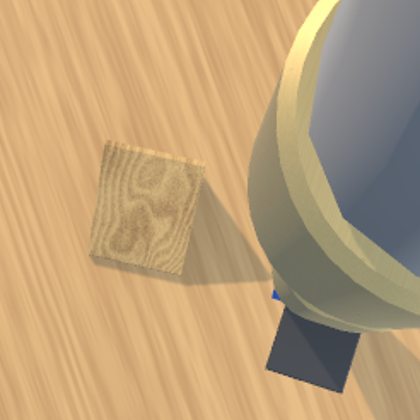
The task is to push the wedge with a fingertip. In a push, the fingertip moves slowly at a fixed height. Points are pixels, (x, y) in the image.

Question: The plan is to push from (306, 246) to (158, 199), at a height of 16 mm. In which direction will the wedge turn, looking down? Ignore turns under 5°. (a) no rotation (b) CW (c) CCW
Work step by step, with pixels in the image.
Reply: In the image, it goes mostly left.
The center of mass is at (148, 197).
The push's line passes through the center of mass.
Pushing left, through the center of mass, slides it with almost no turn.
Answer: a
